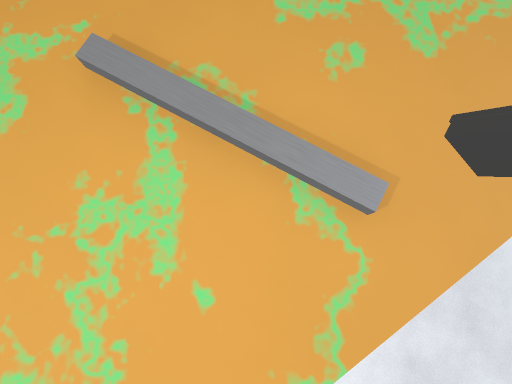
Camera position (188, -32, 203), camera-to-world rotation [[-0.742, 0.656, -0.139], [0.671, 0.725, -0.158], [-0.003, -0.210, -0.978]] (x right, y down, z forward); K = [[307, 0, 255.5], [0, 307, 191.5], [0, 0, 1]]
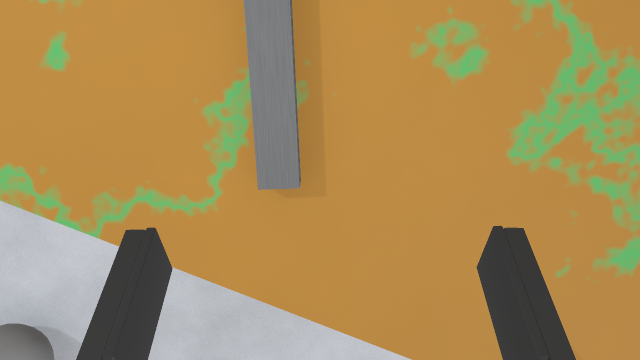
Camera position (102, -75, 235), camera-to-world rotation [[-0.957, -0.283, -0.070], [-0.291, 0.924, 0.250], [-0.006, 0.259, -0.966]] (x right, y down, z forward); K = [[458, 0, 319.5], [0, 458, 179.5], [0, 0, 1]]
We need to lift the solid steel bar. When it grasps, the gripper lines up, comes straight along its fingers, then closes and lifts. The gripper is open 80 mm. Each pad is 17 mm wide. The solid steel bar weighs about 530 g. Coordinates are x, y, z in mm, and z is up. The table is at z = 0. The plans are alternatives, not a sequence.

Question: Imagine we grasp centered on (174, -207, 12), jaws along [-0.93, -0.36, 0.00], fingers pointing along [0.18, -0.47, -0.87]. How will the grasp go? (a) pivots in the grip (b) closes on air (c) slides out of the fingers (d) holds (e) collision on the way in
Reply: a

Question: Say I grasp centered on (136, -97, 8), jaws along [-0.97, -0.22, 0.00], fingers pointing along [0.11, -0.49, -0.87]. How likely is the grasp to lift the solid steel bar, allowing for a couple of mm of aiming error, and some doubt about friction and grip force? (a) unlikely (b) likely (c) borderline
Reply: b

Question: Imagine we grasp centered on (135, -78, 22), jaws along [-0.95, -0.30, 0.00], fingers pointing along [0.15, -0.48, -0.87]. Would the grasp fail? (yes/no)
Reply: yes

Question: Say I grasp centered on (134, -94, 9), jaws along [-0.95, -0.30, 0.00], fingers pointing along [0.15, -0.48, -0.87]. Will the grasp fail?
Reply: No

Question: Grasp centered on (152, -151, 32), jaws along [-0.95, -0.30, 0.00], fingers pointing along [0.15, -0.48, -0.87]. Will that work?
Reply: No.

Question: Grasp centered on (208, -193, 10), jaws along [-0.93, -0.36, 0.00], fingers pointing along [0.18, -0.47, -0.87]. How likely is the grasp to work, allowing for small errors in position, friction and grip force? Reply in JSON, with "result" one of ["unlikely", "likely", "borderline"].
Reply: {"result": "unlikely"}

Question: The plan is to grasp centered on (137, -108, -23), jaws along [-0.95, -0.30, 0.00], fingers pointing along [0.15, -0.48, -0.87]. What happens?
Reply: A finger hits the table on the way in.
